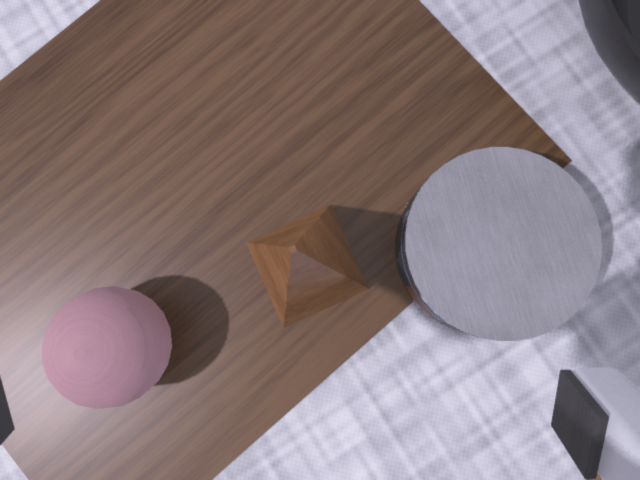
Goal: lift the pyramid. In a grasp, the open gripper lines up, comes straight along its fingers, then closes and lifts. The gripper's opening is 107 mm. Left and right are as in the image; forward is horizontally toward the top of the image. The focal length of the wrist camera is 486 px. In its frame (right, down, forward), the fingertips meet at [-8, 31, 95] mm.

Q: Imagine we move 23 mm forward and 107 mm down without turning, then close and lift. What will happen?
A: It's held firmly, and lifts cleanly.
